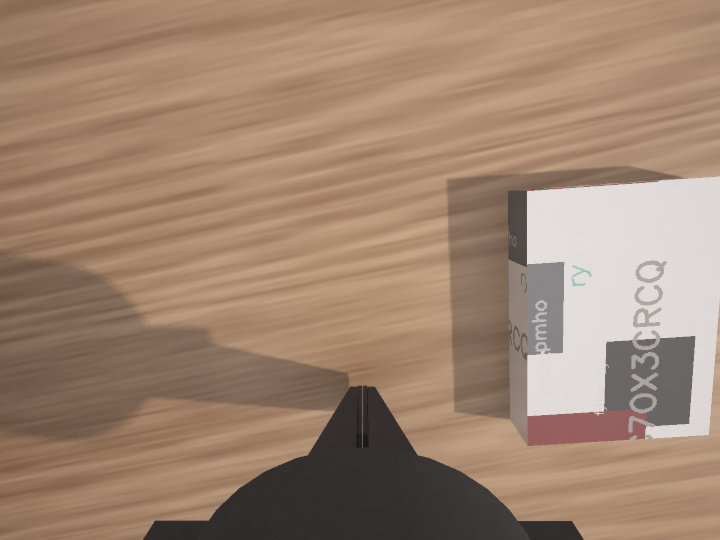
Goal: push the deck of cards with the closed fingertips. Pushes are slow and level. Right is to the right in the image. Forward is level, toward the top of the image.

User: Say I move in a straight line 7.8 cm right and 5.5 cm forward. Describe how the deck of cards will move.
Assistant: It slides, and turns clockwise by about 20° (seen from above).

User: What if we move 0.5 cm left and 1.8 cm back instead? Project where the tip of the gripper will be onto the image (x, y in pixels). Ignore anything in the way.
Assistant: (349, 447)

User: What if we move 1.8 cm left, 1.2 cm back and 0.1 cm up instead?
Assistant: (316, 435)

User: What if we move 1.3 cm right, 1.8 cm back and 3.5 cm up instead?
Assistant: (403, 515)
